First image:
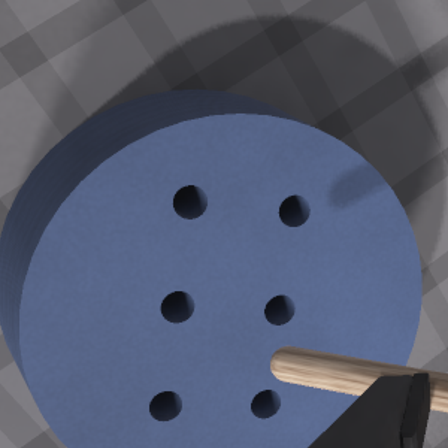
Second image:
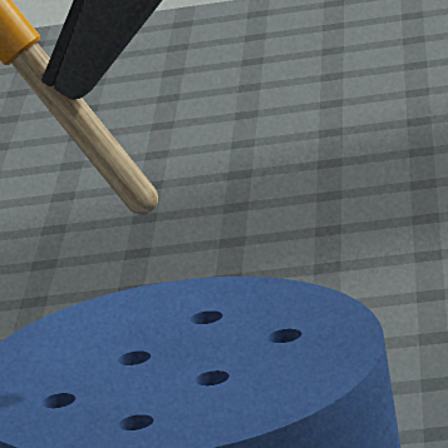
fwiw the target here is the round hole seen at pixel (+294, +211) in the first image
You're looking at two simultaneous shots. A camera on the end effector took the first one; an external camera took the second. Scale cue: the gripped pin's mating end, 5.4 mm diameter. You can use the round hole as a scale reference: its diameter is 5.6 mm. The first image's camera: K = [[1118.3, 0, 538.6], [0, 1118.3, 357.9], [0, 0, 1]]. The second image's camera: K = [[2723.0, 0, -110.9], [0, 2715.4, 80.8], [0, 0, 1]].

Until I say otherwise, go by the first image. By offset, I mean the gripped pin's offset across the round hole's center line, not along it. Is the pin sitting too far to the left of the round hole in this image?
Yes
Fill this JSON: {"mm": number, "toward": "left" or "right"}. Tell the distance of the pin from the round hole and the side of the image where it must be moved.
{"mm": 16, "toward": "right"}
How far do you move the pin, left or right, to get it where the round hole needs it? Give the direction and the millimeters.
16 mm right
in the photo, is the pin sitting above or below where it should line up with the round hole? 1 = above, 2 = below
2
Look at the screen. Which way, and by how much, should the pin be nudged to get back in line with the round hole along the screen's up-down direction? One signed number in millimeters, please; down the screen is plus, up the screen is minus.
-13 mm
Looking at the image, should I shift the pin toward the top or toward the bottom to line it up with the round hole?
Shift it toward the top of the image.
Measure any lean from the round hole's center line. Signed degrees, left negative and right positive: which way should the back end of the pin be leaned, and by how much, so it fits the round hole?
-35°
